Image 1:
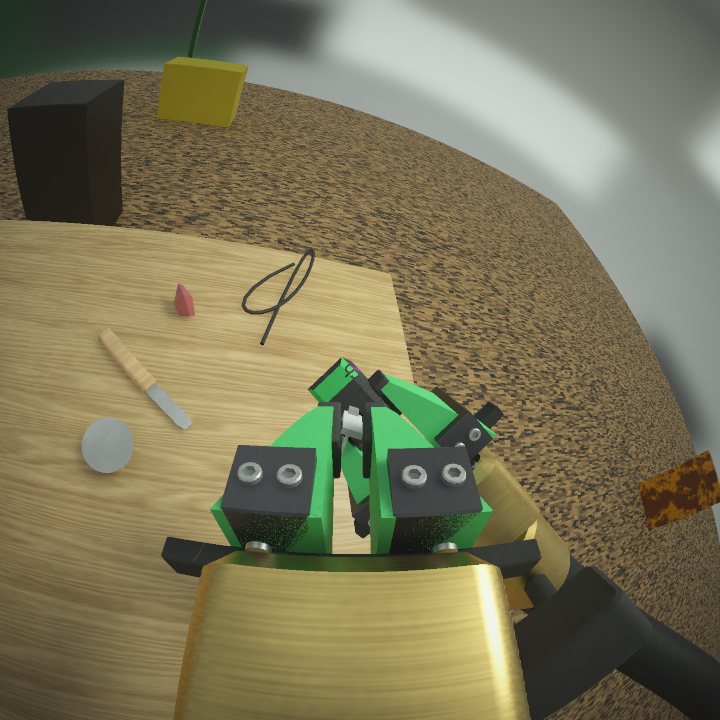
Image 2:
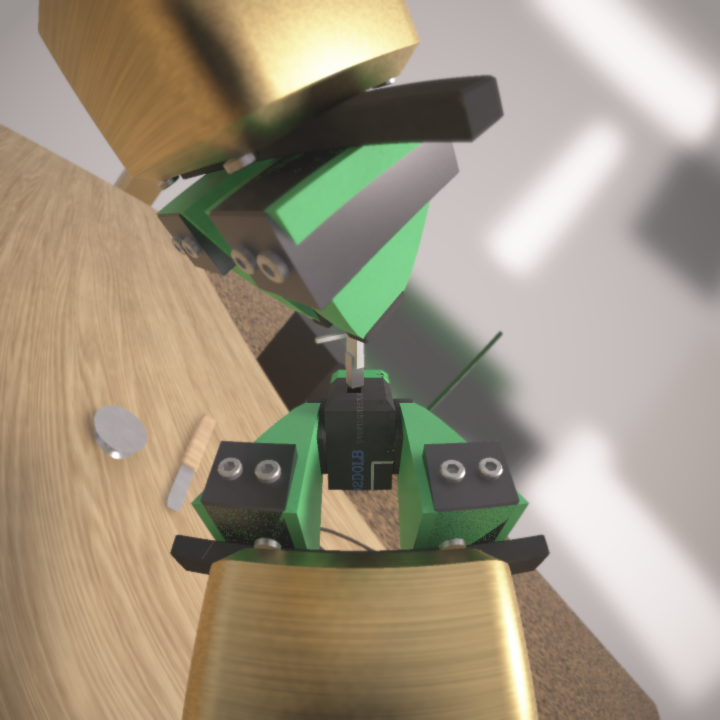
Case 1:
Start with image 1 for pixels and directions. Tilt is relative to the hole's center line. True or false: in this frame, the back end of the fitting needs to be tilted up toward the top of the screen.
True
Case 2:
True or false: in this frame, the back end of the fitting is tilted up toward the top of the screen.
False
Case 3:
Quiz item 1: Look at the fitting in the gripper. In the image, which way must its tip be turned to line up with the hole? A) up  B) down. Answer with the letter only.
B
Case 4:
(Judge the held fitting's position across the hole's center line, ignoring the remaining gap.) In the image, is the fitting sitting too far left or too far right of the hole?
Left
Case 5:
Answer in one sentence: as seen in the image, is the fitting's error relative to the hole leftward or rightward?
Its error is leftward.
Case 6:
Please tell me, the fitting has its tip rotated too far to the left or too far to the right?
Too far to the left.
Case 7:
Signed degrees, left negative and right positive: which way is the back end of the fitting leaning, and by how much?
+8°
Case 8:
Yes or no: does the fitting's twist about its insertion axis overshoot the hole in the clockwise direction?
No
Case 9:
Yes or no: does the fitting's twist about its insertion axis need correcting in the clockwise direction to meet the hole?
Yes
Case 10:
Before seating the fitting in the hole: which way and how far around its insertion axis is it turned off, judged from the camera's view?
counterclockwise 27°
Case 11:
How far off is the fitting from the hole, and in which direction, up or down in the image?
1.5 mm up
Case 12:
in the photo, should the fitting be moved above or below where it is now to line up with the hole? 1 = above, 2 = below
2
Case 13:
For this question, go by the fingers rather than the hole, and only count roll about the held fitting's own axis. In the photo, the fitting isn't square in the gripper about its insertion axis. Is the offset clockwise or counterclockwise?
Clockwise
